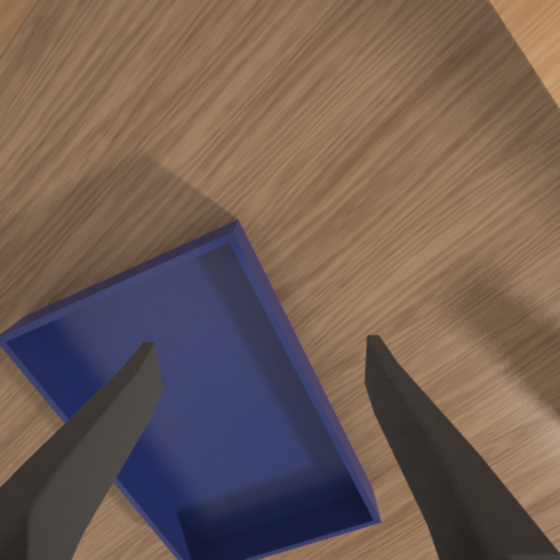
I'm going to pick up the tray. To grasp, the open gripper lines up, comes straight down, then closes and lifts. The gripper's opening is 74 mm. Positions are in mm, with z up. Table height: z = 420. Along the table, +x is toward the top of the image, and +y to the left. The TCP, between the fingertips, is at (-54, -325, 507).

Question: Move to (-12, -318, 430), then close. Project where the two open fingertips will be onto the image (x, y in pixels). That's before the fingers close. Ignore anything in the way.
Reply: (180, 206) and (328, 200)

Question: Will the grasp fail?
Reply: Yes.

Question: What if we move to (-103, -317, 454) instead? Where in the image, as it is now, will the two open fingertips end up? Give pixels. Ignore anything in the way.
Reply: (182, 386) and (322, 382)

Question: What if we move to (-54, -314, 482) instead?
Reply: (150, 332) and (327, 326)
